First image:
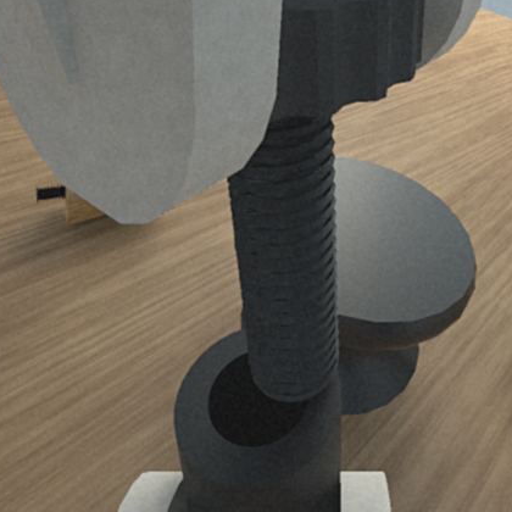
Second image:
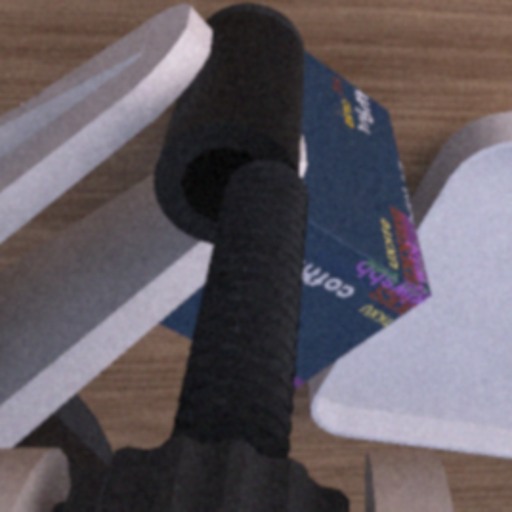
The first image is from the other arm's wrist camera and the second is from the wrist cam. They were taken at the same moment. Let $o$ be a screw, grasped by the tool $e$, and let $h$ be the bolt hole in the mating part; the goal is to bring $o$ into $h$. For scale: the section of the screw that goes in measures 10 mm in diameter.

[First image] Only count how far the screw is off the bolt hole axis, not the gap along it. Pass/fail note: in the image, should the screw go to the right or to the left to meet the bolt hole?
To the left
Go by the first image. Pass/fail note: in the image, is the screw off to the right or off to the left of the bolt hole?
Off to the right
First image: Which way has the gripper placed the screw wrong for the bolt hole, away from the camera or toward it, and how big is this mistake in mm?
Away from the camera, 3 mm.
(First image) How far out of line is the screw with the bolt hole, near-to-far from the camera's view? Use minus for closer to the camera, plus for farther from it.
+3 mm
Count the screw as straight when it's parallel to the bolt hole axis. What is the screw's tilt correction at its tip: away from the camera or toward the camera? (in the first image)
The tip needs 2° toward the camera.
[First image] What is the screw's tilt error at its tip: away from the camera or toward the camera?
The tip is off by 2° away from the camera.
